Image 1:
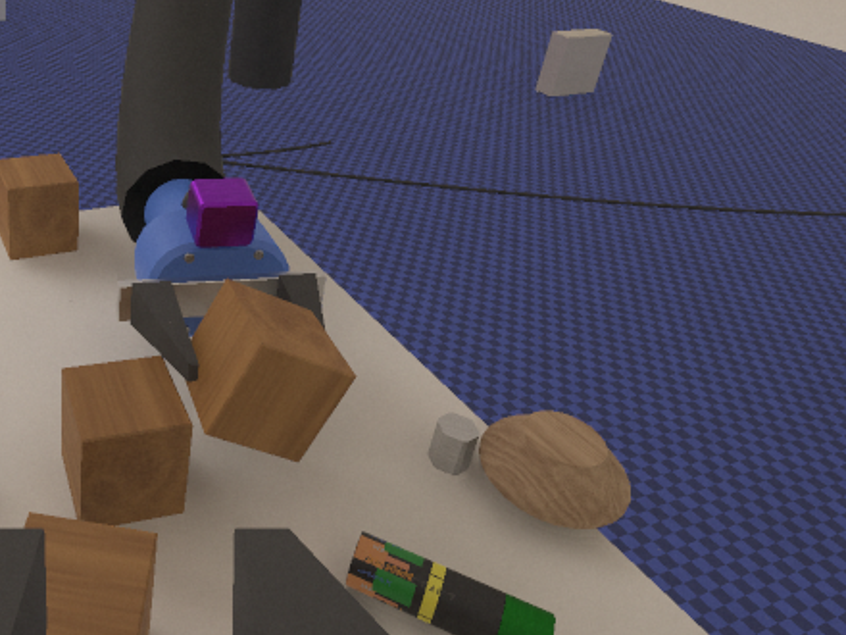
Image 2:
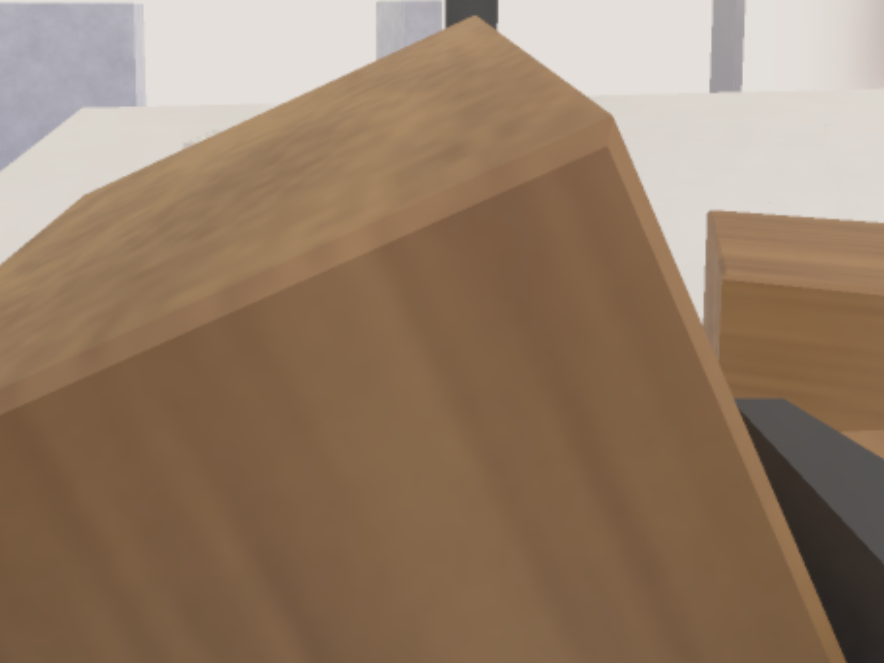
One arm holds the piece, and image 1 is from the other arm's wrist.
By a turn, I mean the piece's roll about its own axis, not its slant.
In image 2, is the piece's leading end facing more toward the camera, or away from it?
away
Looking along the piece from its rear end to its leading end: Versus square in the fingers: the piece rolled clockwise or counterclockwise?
counterclockwise
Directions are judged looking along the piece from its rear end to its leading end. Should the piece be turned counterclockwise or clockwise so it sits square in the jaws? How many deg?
clockwise, 25°
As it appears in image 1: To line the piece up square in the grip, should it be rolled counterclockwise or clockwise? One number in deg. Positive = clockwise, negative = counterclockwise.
-25
